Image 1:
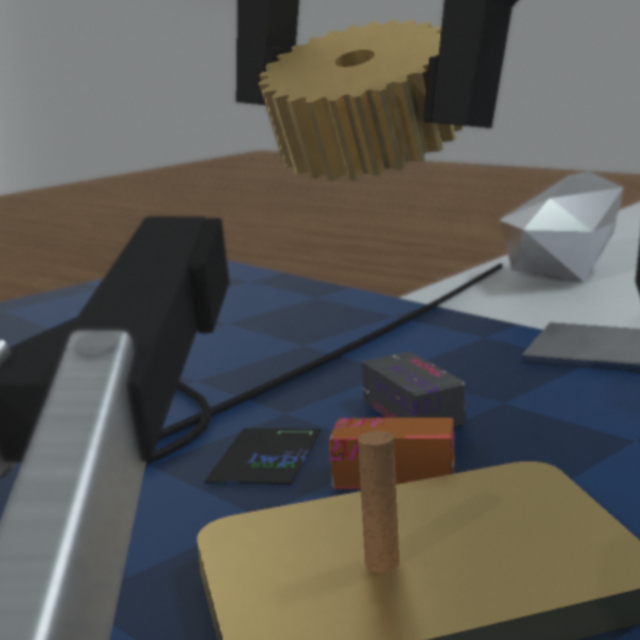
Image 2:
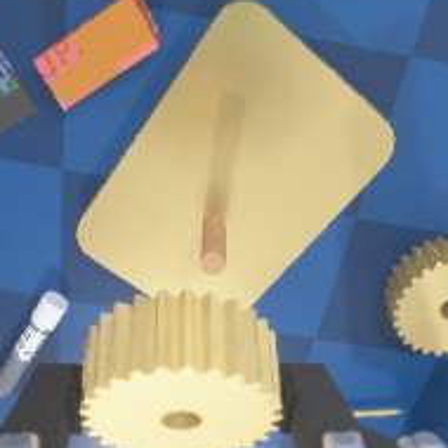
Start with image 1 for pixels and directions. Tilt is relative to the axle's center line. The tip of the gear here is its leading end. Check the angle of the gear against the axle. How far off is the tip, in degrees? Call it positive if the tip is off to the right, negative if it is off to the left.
+10°
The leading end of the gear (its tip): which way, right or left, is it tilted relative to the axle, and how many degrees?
Right, 10°
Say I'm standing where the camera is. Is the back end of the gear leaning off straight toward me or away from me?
Toward
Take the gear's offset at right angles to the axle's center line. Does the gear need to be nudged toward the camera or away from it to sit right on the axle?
Toward it
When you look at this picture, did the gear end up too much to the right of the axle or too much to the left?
right
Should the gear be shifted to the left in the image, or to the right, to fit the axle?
It should be shifted to the left.
